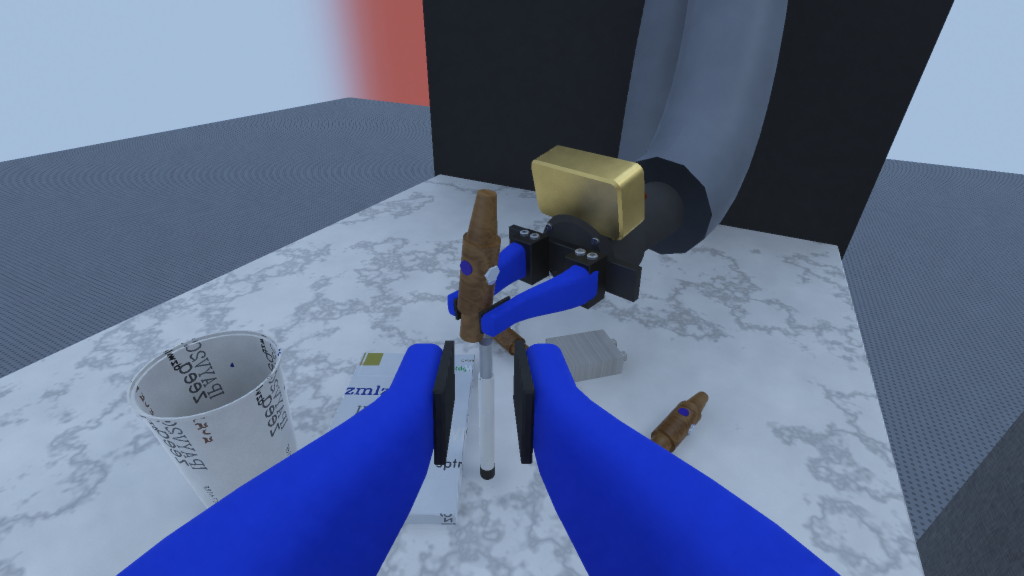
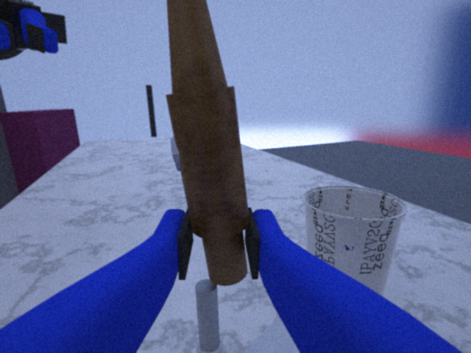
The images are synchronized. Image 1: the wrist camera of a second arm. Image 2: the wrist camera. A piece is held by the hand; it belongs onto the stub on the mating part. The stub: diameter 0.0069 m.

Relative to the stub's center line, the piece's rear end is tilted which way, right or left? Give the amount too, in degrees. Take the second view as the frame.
left, 6°

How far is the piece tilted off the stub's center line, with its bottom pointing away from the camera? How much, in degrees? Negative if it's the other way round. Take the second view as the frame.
3

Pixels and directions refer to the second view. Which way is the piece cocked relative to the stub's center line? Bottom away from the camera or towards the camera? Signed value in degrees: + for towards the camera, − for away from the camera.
-3

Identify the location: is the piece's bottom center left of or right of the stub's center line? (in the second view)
right

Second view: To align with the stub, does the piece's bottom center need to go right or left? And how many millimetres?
left, 7.2 mm

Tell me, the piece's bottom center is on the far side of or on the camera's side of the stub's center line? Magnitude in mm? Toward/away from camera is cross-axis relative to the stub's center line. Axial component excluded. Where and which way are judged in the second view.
far side, 3.0 mm

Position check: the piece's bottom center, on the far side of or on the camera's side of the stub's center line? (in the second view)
far side
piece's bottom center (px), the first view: (471, 335)
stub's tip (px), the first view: (485, 341)
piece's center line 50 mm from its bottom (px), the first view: (480, 251)
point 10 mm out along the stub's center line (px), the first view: (485, 326)
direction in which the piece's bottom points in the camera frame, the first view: [-0.13, 0.84, 0.53]
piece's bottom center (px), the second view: (228, 272)
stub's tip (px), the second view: (206, 285)
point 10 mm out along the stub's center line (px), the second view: (204, 257)
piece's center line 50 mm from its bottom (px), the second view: (204, 116)
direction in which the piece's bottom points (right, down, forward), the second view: [0.12, 0.94, 0.33]
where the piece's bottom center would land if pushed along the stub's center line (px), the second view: (228, 278)
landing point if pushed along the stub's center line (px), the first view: (471, 338)

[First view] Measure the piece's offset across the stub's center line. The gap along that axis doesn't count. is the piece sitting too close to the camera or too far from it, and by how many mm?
too far from the camera, 3.1 mm

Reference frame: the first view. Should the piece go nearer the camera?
Yes
